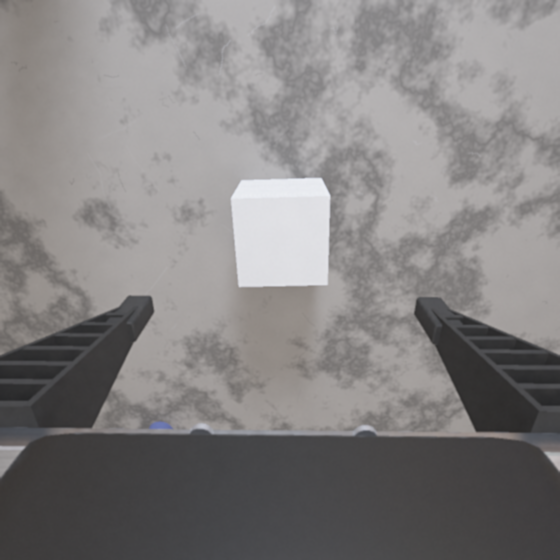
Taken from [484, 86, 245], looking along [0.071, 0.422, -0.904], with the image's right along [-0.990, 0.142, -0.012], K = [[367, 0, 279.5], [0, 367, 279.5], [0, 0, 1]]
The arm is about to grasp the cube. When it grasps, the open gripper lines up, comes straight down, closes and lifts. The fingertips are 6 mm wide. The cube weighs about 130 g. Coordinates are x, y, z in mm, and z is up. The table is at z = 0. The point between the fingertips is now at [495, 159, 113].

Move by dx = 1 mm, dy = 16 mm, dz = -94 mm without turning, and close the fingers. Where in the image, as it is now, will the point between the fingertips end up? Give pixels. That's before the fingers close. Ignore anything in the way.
[285, 257]

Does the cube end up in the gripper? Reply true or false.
true
